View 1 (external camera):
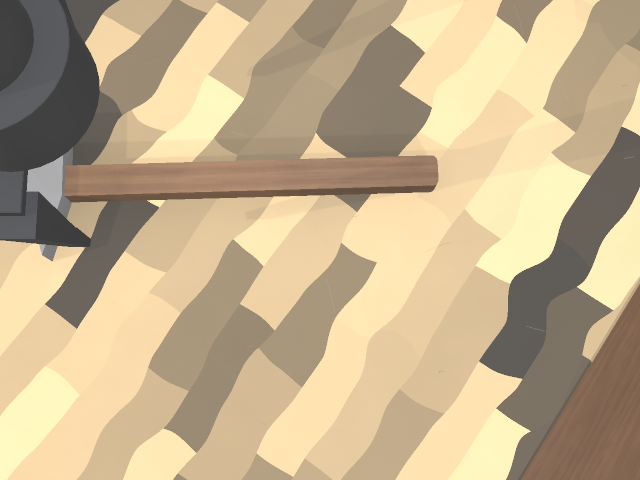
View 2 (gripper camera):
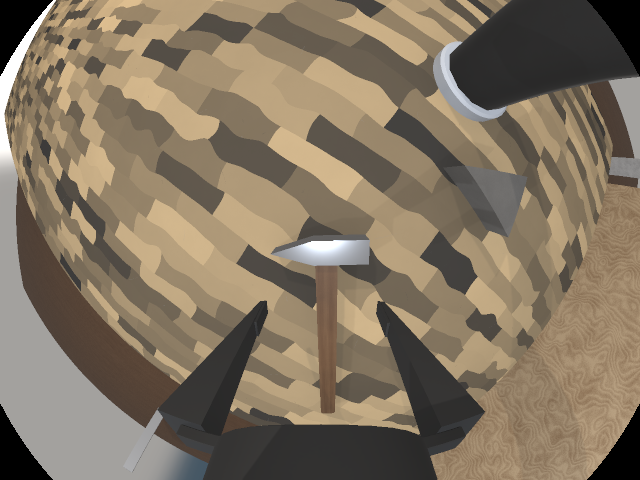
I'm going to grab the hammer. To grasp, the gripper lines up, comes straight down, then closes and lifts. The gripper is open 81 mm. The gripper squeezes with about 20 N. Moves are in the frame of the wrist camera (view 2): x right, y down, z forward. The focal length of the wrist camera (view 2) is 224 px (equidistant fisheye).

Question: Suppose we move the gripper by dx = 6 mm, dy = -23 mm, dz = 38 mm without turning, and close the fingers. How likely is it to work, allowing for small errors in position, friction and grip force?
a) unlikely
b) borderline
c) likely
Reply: c
